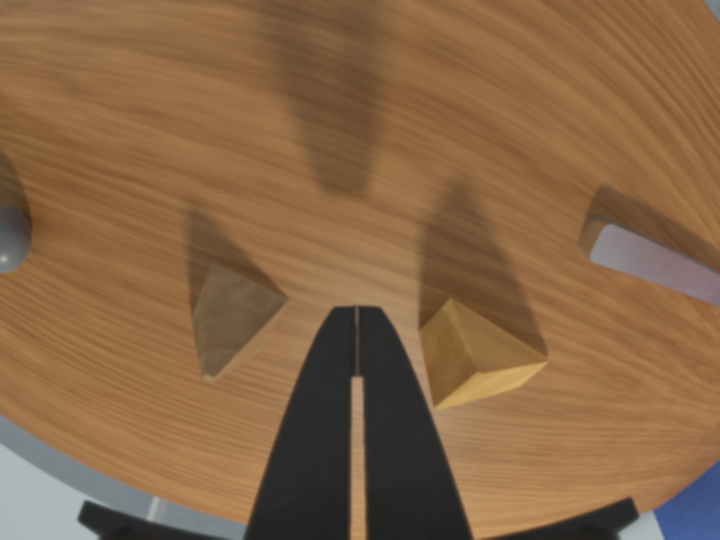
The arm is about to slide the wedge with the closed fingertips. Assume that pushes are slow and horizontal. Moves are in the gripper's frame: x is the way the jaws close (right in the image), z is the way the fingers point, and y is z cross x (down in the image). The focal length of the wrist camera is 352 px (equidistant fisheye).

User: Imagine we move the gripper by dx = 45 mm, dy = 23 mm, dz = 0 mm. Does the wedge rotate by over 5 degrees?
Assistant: Yes.
